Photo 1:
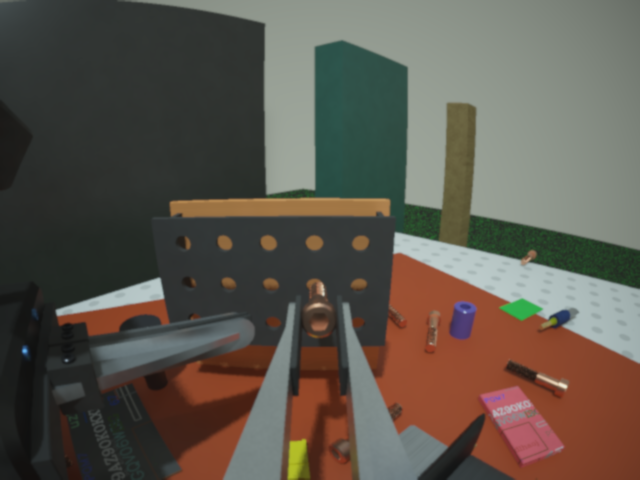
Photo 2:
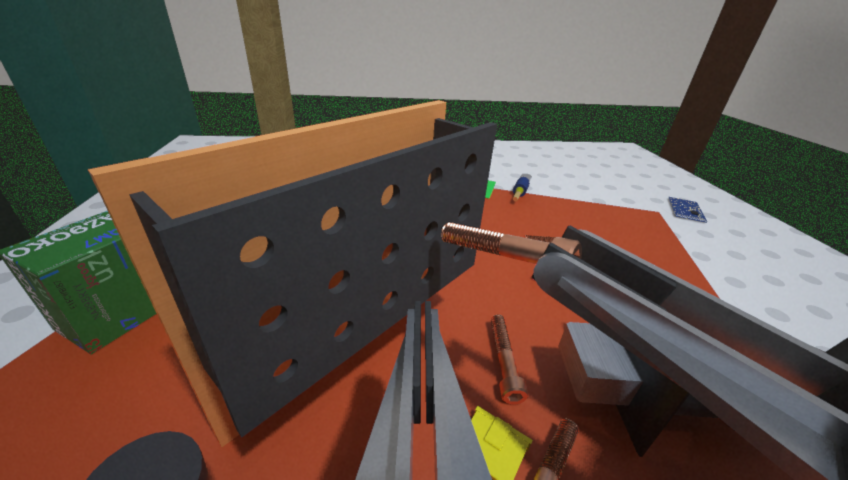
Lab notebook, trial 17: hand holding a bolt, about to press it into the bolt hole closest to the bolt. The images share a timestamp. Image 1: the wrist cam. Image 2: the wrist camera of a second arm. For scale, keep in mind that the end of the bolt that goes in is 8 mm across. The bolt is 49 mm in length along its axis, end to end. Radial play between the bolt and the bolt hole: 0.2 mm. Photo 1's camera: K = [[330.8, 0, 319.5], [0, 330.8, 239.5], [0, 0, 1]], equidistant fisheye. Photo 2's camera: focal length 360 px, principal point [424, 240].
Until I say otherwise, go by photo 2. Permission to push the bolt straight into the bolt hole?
Not yet. Tilt the bolt's tail end 11 degrees toward the bottom of the picture and 7 degrees further from the camera, pivoting on its tip. Shift the bolt 2.2 mm toward the bottom of the picture and 0.5 mm nearer to the camera. Then push it straight in.
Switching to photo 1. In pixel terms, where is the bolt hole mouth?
[314, 286]
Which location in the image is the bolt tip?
[317, 289]
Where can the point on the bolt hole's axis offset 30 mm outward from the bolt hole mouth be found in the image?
[312, 316]
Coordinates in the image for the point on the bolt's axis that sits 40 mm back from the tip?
[318, 313]
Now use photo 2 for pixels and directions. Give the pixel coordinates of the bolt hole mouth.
[431, 230]
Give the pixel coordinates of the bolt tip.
[446, 232]
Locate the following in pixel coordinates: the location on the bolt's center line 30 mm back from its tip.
[517, 248]
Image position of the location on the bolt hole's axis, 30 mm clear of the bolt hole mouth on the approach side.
[495, 263]
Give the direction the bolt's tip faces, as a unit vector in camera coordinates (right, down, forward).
[-0.76, -0.19, 0.62]
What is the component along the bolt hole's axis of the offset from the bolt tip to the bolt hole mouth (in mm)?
6.4 mm
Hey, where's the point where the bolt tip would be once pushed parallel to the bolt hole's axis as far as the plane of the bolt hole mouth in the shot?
[434, 226]
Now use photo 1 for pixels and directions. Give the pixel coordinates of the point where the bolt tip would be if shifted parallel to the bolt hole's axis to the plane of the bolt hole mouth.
[318, 283]
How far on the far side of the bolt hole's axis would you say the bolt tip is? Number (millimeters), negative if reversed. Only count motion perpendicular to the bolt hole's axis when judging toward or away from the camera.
-1.5
